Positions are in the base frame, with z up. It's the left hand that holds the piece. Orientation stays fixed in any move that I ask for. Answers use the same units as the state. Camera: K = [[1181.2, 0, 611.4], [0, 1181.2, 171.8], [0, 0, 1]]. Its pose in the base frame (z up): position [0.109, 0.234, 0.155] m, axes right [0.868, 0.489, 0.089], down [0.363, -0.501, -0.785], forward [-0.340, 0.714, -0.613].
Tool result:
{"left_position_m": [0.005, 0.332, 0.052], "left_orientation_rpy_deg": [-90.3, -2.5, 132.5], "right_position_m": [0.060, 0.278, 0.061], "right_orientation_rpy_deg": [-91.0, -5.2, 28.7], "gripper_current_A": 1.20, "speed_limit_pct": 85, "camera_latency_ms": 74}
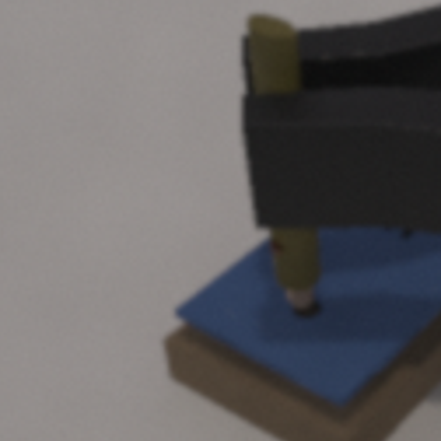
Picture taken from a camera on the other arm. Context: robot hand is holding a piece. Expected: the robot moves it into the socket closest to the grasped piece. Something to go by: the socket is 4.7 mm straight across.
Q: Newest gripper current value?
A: 1.20 A
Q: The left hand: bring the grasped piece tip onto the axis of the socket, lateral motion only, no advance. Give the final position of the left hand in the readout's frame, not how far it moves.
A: [0.006, 0.332, 0.052]
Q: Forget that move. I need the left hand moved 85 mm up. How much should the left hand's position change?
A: [0.000, 0.000, 0.085]
